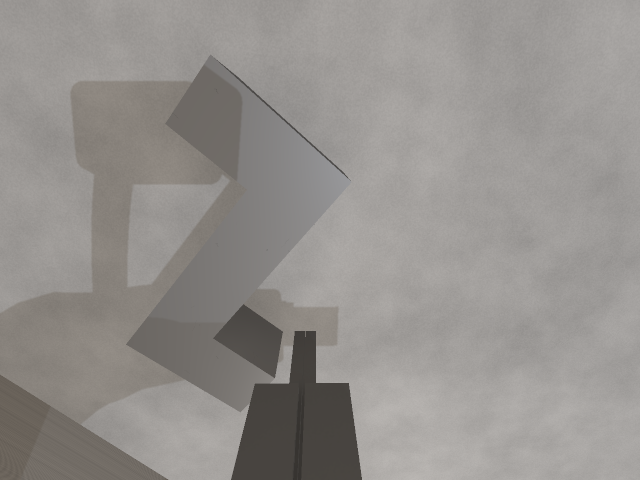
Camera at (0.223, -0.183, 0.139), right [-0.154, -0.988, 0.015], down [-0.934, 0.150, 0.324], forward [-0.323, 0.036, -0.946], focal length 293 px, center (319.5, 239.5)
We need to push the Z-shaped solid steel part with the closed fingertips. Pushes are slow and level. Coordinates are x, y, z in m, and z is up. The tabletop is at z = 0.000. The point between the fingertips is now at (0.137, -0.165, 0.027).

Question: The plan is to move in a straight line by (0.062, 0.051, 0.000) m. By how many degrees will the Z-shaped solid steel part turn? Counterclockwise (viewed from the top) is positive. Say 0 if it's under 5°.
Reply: -36
